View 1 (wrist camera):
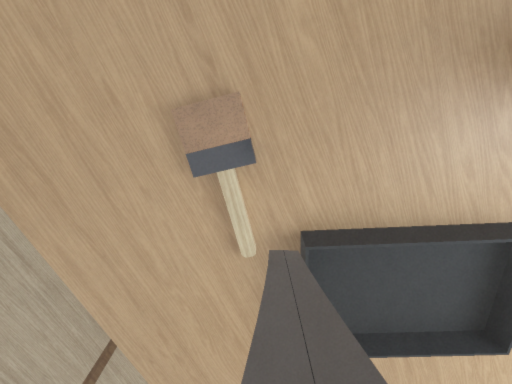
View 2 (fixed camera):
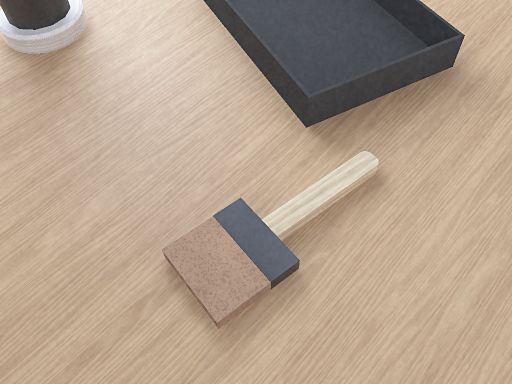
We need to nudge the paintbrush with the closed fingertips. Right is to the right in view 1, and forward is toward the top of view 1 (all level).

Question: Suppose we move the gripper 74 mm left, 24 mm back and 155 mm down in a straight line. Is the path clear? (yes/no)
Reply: yes
